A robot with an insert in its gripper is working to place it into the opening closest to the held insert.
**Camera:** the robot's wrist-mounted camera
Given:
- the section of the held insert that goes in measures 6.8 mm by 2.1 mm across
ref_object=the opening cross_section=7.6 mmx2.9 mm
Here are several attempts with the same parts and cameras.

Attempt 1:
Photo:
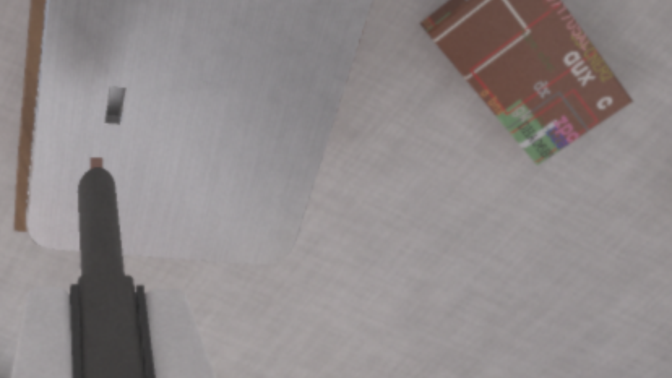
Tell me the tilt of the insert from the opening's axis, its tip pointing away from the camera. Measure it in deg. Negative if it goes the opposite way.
0.0

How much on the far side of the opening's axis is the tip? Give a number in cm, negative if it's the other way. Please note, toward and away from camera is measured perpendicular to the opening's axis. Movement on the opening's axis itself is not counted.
+0.16

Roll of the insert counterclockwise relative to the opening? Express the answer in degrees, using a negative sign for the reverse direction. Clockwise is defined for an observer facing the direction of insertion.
+4.4

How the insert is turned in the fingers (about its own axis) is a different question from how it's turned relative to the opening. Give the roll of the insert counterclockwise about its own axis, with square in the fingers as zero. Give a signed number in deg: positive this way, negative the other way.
0.0

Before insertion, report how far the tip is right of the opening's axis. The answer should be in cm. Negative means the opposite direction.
-0.46

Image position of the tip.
(95, 173)

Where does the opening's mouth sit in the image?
(115, 106)

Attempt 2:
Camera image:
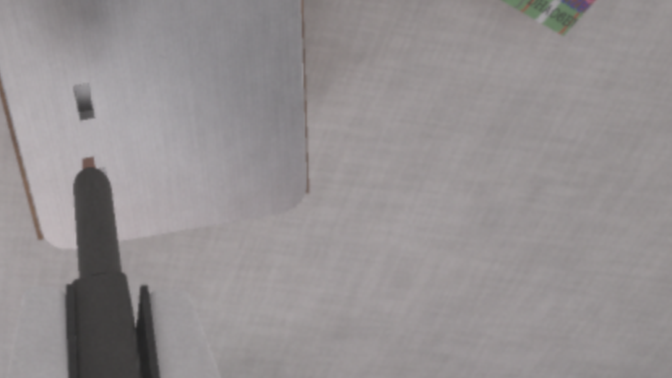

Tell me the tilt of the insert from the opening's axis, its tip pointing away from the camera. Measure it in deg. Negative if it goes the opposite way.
-0.1

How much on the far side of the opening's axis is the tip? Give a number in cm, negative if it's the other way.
-0.02

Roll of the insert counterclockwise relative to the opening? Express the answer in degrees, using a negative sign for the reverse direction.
0.0

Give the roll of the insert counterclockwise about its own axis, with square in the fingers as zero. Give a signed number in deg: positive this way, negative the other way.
+12.5

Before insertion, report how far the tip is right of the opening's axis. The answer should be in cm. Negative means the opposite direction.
+0.01

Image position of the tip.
(91, 173)

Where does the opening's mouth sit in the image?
(84, 102)

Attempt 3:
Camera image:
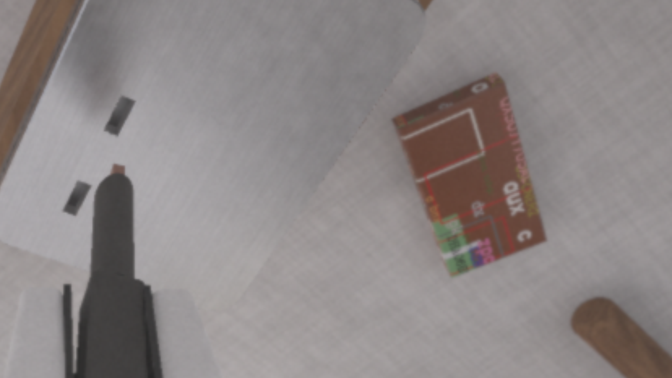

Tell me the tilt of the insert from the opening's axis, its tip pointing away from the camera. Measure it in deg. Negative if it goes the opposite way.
+1.6

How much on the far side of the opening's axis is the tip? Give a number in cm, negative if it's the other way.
+0.43

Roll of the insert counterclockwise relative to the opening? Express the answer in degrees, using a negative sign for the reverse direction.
+9.9

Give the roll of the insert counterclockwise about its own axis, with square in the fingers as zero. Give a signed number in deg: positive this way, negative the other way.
-12.0

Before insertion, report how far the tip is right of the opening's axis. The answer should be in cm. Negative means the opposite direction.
-0.25

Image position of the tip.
(113, 180)

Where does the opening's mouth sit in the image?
(119, 116)

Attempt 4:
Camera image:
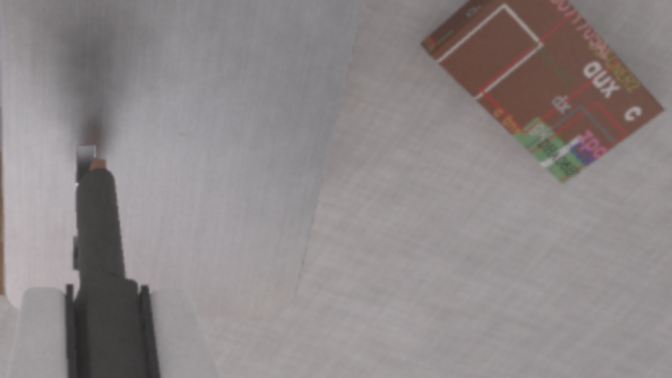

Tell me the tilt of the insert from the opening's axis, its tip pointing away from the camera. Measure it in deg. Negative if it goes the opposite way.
0.0

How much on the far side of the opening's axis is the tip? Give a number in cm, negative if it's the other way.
+0.03

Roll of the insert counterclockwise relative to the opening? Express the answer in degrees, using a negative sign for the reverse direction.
-14.9

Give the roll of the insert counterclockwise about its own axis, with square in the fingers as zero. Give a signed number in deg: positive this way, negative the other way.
-14.9

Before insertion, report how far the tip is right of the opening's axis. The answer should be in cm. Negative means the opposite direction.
+0.13

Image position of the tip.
(93, 173)

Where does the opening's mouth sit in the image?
(85, 165)
